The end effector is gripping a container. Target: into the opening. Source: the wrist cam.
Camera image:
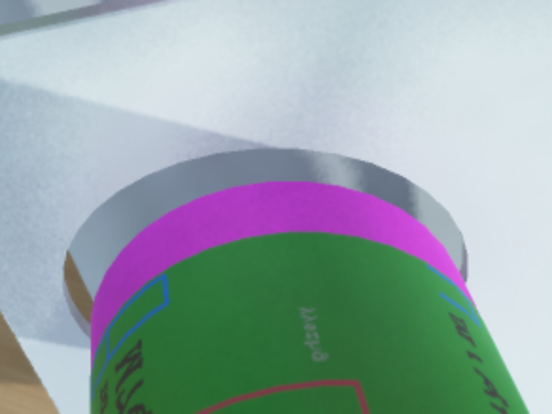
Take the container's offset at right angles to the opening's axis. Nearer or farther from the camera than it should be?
nearer

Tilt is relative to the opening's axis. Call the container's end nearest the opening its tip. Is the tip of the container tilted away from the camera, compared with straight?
Yes

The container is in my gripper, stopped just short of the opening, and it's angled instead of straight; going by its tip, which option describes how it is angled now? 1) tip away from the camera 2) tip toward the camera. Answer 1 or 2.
1

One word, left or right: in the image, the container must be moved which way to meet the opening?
left

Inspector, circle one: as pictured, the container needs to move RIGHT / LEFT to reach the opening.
Left

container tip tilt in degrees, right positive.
-3
